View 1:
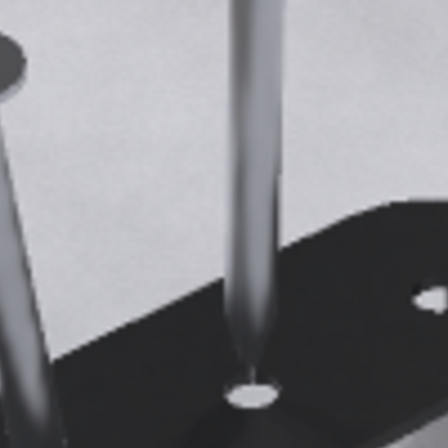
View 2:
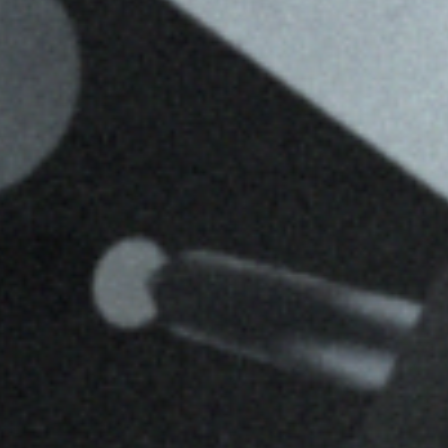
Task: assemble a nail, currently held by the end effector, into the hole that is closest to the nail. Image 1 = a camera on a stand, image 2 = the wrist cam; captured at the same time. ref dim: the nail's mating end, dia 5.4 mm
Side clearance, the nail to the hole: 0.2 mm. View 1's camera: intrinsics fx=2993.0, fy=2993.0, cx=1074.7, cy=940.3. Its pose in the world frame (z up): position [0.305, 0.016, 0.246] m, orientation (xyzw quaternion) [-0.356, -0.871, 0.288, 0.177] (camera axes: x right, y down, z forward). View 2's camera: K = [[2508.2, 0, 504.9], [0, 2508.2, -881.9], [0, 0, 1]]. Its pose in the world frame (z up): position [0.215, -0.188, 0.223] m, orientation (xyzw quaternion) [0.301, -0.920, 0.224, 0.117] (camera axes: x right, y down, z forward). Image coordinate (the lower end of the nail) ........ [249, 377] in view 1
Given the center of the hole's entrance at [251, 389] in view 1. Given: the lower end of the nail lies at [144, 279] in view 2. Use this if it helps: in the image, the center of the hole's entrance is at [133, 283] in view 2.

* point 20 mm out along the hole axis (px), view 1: [230, 237]
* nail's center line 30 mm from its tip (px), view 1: [254, 116]
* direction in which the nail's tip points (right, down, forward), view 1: [-0.19, 0.75, 0.63]
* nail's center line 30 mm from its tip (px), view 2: [343, 334]
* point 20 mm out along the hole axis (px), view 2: [201, 302]
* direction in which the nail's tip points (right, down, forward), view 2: [-0.53, 0.26, 0.81]
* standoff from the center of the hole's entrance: 1 mm
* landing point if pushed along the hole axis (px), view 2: [140, 278]
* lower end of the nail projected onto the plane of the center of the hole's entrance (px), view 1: [250, 386]

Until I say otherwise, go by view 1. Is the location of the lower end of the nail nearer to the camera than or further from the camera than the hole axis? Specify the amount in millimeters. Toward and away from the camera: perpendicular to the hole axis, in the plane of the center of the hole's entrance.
further, 1 mm

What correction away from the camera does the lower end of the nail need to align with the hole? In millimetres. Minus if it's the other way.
-1

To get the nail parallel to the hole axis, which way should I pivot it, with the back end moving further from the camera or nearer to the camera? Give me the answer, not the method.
nearer

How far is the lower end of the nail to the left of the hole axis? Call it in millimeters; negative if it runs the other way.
0

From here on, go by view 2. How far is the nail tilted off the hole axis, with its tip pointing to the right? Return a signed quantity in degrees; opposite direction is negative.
-11

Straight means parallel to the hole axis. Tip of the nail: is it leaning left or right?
Left.
